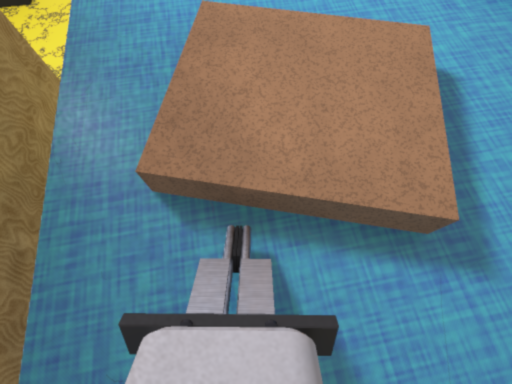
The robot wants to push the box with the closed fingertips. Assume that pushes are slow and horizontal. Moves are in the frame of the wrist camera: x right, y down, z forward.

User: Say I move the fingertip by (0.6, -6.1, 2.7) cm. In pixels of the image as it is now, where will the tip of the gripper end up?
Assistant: (249, 147)

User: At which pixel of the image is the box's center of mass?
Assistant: (300, 102)

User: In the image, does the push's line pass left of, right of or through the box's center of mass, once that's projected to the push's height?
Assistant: Left of it

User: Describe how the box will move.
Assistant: It slides, and turns clockwise by about 10° (seen from above).
